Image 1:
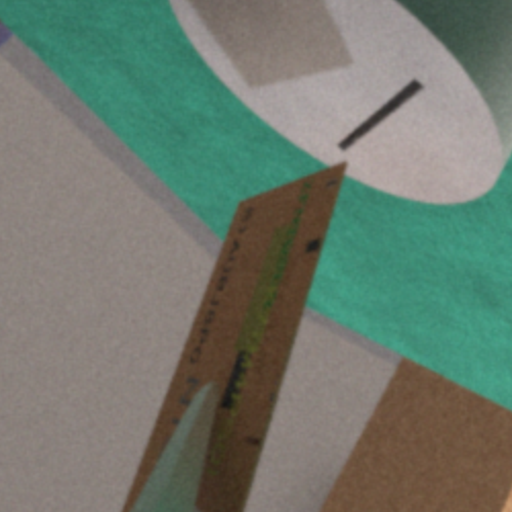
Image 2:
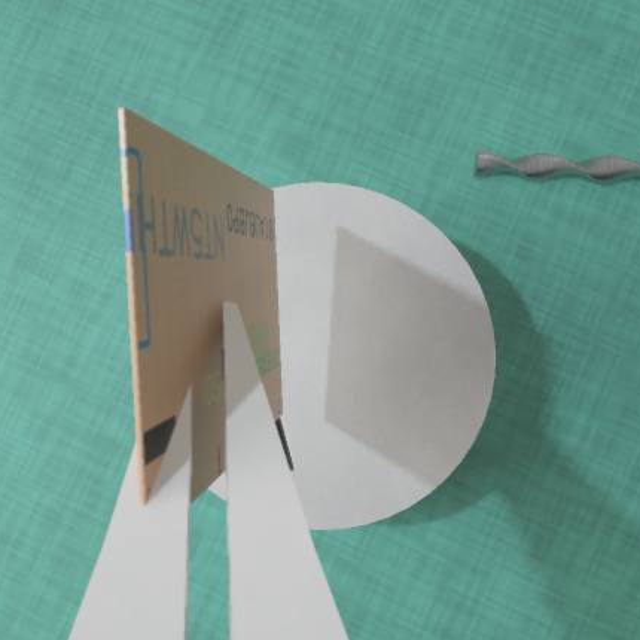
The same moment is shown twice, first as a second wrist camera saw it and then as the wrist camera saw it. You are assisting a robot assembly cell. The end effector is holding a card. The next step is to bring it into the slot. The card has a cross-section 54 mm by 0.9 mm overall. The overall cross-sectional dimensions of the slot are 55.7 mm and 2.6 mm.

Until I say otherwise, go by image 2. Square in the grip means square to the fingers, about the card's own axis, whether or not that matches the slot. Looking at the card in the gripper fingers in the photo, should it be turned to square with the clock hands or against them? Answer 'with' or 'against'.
with
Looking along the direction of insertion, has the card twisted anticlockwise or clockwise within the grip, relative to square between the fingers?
anticlockwise
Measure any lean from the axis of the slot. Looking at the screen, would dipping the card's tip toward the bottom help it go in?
Yes
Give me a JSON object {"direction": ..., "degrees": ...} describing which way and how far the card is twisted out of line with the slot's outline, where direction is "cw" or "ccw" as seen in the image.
{"direction": "cw", "degrees": 14}
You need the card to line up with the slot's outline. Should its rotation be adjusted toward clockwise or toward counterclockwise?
It should be adjusted toward counterclockwise.
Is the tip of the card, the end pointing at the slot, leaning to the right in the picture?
Yes
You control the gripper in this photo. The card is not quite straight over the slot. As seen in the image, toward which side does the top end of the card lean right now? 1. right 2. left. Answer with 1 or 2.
2
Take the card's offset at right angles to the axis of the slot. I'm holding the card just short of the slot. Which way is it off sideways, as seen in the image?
Right.
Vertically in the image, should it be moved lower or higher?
Lower
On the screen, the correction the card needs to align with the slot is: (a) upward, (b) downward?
(b) downward
